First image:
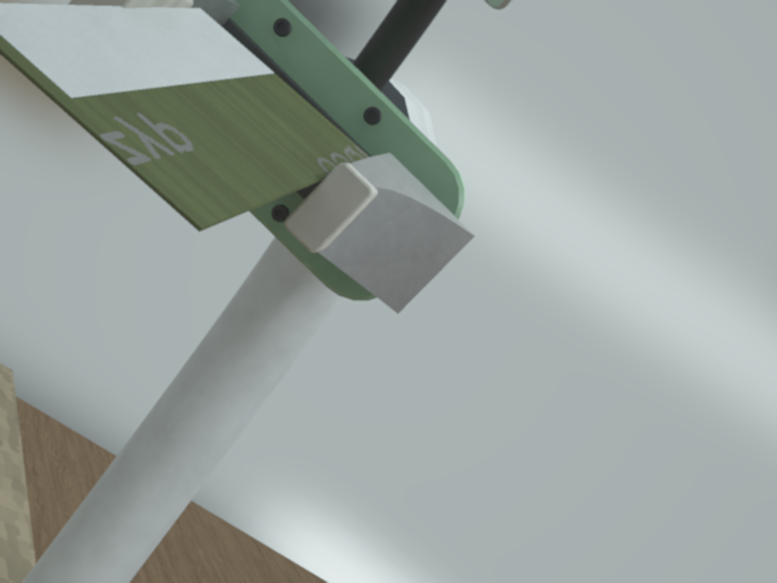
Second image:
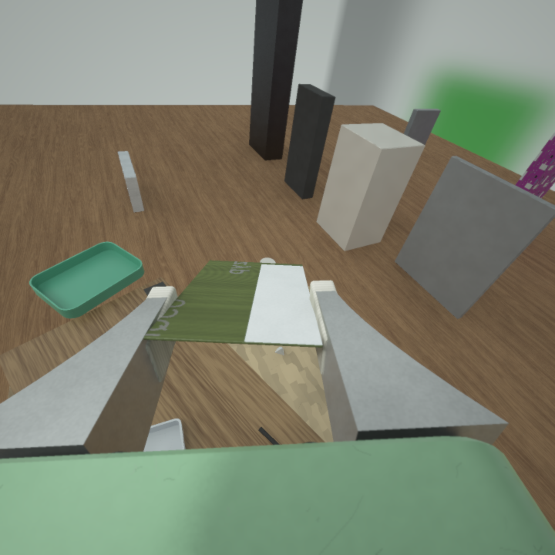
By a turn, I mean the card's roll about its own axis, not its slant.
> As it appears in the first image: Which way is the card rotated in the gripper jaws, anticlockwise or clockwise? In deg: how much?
anticlockwise, 4 degrees
